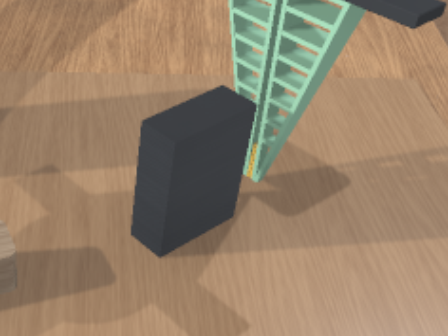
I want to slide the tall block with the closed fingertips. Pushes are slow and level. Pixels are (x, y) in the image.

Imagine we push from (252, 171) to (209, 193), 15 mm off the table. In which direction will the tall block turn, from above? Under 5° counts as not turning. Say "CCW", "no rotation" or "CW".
no rotation
